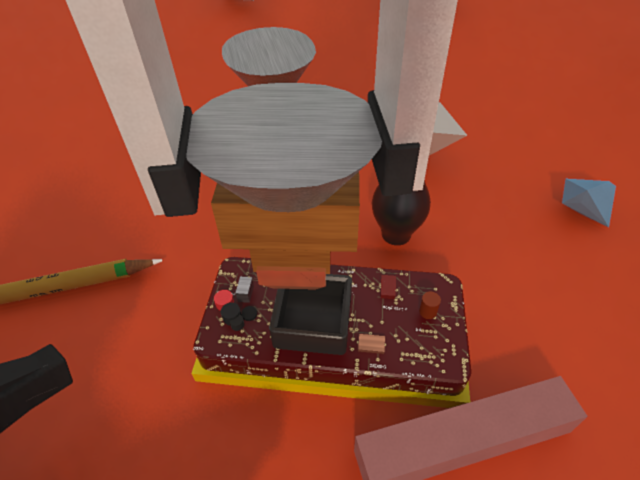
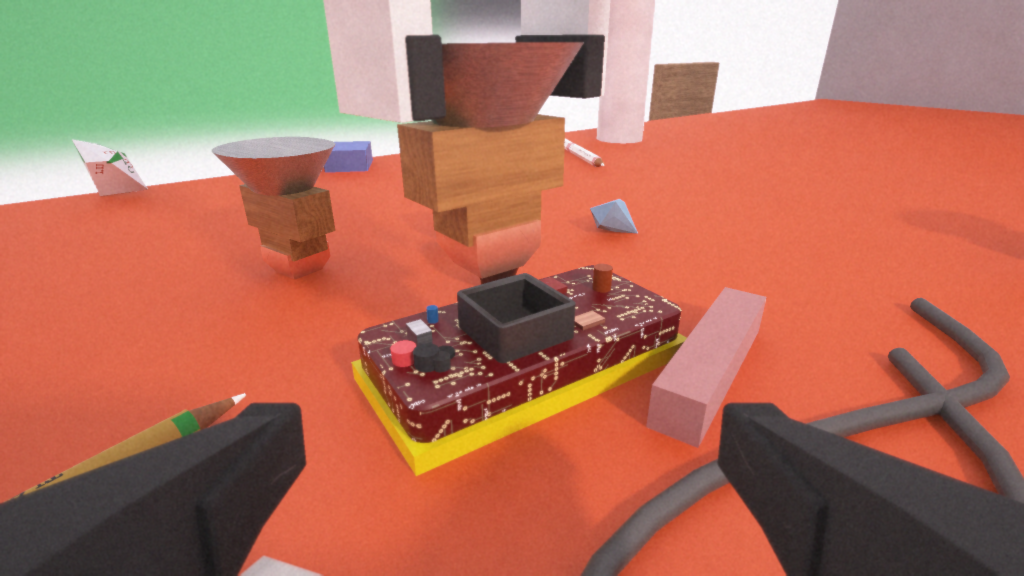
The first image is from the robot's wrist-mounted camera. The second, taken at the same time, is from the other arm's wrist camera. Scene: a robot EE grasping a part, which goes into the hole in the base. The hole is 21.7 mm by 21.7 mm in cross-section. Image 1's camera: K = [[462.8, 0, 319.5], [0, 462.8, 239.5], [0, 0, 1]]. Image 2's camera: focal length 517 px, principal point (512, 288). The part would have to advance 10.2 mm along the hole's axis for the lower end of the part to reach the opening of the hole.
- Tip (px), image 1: (295, 272)
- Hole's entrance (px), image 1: (312, 301)
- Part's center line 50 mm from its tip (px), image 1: (285, 155)
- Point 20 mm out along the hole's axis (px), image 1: (310, 266)
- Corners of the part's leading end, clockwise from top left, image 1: (277, 255), (317, 256), (315, 289), (272, 288)
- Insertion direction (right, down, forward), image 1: [0.02, 0.67, 0.75]
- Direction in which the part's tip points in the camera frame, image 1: [0.02, 0.68, 0.73]
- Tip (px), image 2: (488, 264)
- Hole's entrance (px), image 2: (515, 296)
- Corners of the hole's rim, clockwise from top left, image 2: (465, 292), (524, 276), (566, 301), (503, 321)
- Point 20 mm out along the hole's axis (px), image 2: (515, 233)
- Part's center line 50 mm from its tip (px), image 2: (482, 80)
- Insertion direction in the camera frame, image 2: [0.00, 0.90, 0.43]
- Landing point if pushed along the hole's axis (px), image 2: (489, 295)
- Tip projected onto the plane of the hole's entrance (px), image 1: (297, 289)
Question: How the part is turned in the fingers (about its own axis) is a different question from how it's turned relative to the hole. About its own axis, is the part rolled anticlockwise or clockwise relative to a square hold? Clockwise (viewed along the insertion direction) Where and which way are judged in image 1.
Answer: Clockwise
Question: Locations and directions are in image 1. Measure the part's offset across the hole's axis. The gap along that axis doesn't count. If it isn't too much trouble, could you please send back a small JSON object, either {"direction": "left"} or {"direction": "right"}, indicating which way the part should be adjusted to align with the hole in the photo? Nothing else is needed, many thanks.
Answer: {"direction": "right"}
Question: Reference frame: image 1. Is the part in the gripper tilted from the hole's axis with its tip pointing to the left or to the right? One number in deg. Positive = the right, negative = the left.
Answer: -0.2
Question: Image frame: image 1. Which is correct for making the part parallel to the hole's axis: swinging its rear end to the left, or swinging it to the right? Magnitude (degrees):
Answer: Left, 0.2°
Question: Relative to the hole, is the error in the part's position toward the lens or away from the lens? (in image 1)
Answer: Away from the lens
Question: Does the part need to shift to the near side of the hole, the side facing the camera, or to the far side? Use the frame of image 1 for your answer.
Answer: near
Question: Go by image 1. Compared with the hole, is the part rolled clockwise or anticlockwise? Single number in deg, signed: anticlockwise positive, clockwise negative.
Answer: 4.1
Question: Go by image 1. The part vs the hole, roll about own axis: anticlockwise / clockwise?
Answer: Anticlockwise
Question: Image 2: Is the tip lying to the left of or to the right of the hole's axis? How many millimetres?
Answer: Left, 7.7 mm
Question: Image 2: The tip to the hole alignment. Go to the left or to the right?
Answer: Right
